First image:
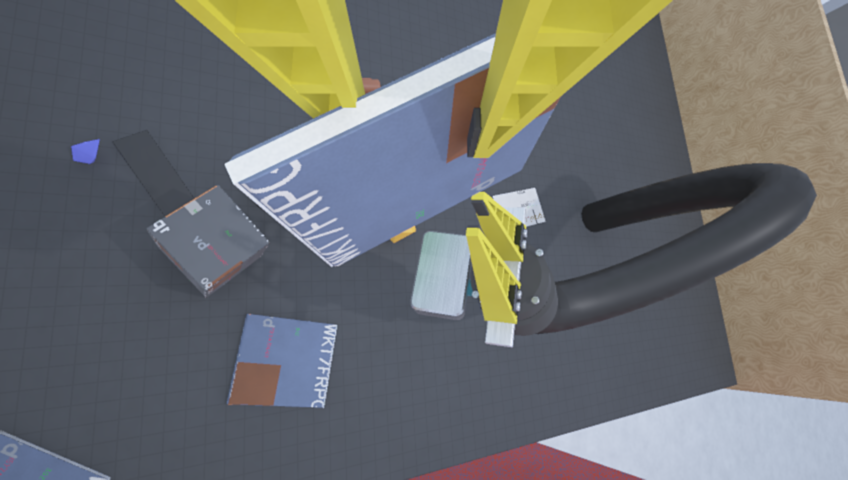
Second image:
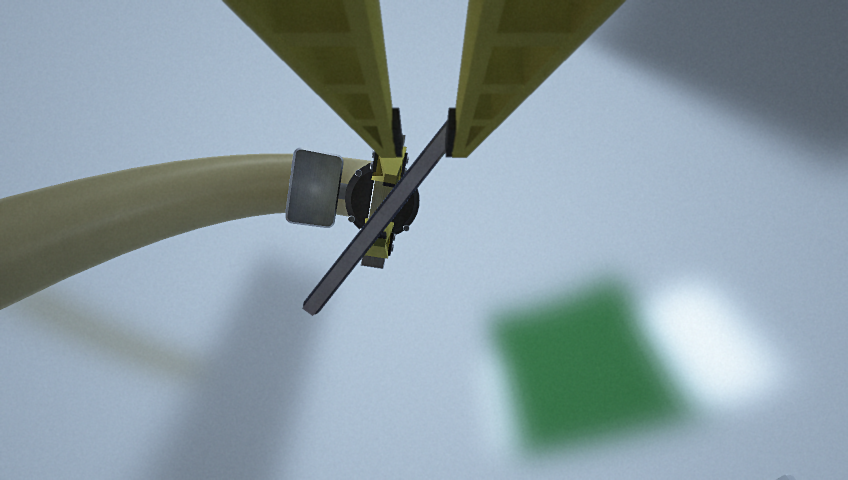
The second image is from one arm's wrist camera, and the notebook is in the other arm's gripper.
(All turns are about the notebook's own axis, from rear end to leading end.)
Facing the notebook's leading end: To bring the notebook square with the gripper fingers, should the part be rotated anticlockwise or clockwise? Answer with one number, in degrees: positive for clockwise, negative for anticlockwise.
-29

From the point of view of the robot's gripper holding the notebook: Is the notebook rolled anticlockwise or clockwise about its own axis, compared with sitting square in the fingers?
Anticlockwise

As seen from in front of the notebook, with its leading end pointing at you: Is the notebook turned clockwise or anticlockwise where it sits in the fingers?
Clockwise

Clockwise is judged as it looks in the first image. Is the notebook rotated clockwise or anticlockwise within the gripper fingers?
Anticlockwise

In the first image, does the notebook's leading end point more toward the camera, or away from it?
Away
